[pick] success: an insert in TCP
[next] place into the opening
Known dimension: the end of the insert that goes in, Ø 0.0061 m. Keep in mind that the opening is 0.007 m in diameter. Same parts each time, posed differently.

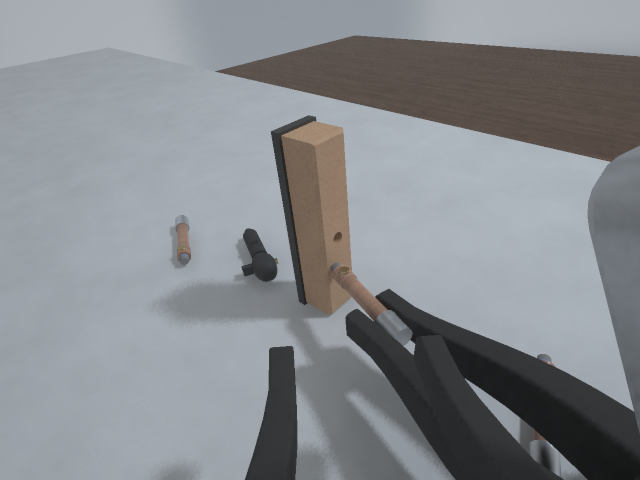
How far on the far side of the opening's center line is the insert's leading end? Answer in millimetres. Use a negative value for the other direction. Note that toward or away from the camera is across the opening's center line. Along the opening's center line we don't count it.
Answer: 8
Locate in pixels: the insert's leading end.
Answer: (335, 267)
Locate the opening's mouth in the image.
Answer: (337, 238)
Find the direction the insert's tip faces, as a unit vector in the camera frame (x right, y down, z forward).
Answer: [-0.45, -0.46, 0.76]

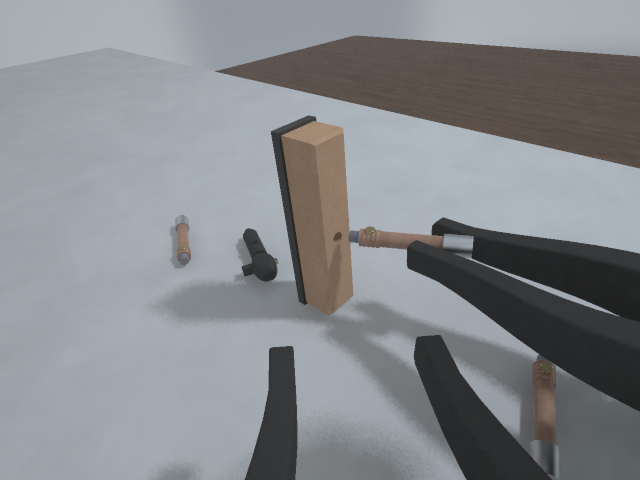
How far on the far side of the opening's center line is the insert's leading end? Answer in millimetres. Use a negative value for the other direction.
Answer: 1
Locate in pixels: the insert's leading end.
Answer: (350, 236)
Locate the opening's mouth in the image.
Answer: (337, 238)
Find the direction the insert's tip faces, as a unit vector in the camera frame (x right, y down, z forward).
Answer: [-0.94, -0.09, 0.32]

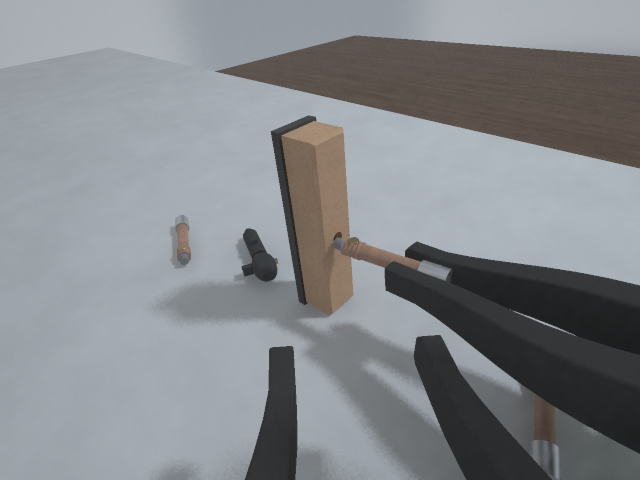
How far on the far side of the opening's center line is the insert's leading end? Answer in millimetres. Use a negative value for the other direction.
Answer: -2
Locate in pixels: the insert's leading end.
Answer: (336, 242)
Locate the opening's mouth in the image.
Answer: (337, 238)
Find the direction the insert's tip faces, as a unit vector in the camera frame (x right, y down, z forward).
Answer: [-0.81, -0.27, 0.52]

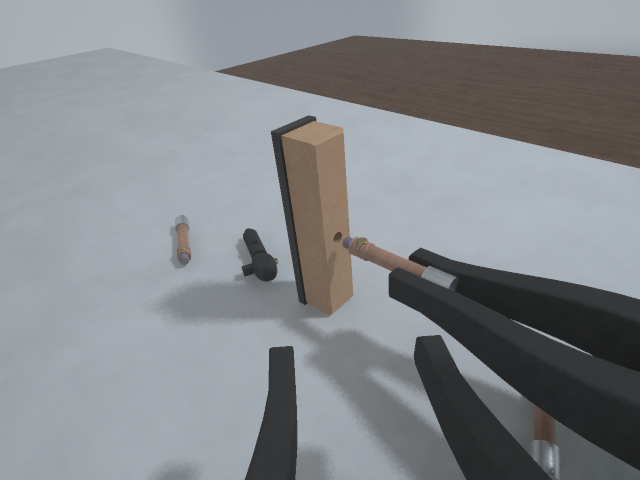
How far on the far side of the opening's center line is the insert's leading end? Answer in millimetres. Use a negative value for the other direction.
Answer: 0
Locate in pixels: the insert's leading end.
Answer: (346, 241)
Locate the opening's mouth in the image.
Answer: (337, 238)
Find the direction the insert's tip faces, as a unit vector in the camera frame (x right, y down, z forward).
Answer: [-0.73, -0.34, 0.60]

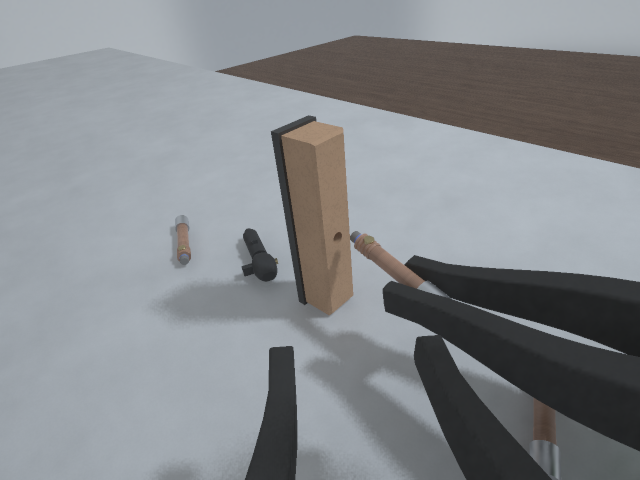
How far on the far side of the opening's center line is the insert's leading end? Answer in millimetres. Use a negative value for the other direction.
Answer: 3
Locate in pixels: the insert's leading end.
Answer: (354, 235)
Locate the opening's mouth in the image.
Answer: (337, 238)
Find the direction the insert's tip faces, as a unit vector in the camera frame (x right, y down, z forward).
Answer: [-0.61, -0.54, 0.59]

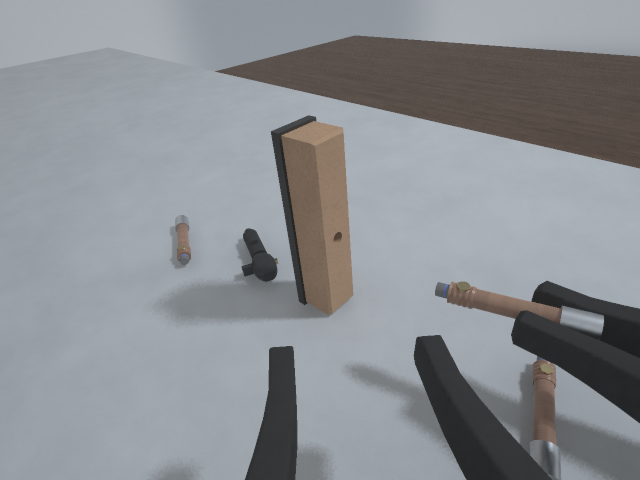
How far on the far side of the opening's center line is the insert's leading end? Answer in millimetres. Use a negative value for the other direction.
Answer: -2
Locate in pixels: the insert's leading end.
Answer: (436, 288)
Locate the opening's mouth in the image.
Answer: (337, 238)
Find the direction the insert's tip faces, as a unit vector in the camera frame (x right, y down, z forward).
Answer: [-0.87, -0.19, 0.46]

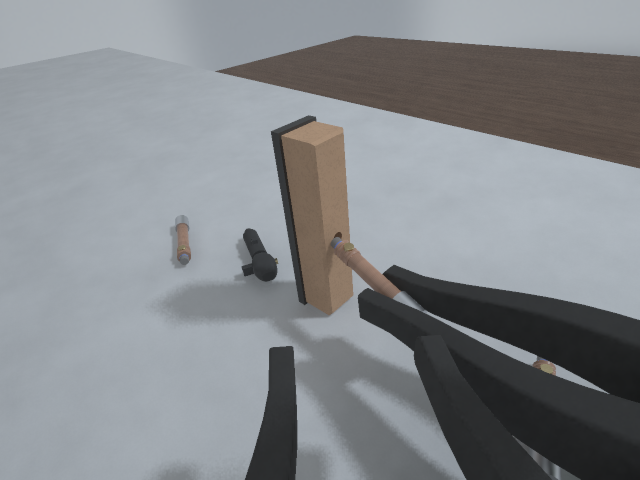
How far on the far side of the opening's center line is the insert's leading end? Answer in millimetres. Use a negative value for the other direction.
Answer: -2
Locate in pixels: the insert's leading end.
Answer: (334, 241)
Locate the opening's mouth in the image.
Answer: (337, 238)
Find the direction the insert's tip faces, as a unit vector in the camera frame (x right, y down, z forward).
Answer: [-0.58, -0.57, 0.58]

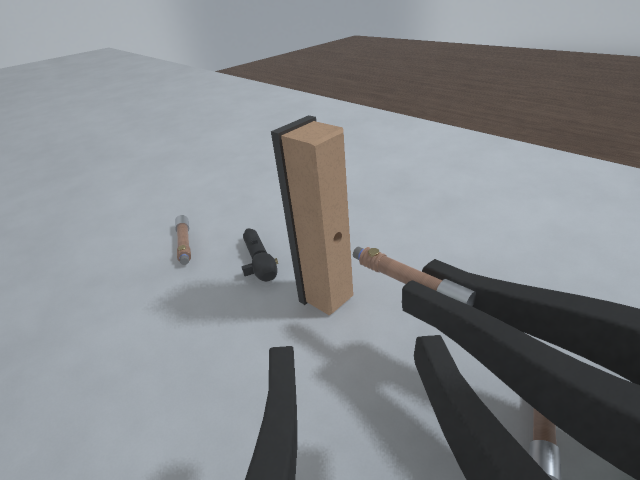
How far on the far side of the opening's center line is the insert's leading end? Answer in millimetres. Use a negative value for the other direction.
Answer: -2
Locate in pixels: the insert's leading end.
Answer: (356, 252)
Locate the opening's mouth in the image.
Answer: (337, 238)
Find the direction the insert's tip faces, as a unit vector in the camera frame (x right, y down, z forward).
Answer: [-0.73, -0.34, 0.60]
